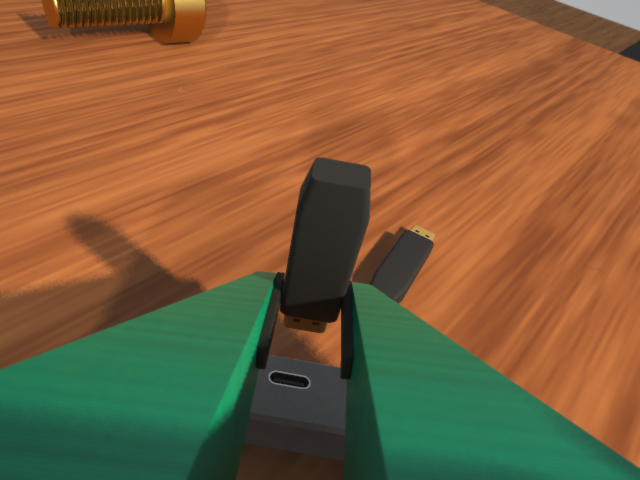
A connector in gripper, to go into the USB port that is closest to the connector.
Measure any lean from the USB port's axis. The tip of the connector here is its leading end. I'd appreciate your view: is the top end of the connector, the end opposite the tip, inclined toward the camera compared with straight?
Yes
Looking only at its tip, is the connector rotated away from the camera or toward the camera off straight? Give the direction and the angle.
Away from the camera, 9.4°
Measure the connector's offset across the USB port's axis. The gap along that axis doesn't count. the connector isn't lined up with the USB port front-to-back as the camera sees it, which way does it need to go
back, away from the camera
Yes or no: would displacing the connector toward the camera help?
No
